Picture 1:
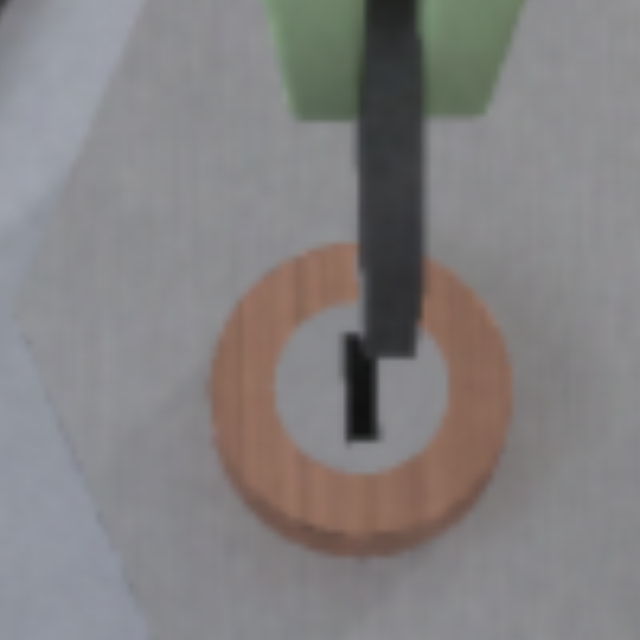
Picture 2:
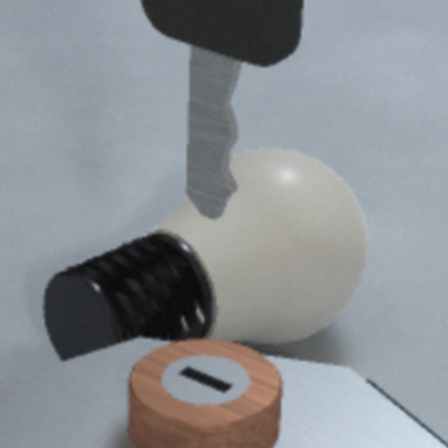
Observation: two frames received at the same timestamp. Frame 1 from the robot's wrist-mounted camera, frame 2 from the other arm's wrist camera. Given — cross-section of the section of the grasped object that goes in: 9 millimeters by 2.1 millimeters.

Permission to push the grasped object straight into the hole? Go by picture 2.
Yes. It's lined up and straight, so push it straight in.
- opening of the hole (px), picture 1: (361, 387)
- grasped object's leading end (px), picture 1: (371, 287)
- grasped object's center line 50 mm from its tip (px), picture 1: (389, 67)
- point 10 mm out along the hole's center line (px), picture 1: (362, 359)
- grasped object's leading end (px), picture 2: (211, 215)
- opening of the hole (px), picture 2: (205, 379)
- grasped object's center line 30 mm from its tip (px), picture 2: (218, 45)
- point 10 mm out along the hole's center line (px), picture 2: (207, 329)
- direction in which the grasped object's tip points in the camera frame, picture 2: [-0.06, 0.88, 0.48]
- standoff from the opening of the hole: 32.1 mm
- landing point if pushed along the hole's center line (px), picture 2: (205, 380)
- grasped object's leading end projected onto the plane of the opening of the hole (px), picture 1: (364, 384)

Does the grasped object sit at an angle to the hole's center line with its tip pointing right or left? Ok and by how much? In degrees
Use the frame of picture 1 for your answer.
left, 0.1 degrees
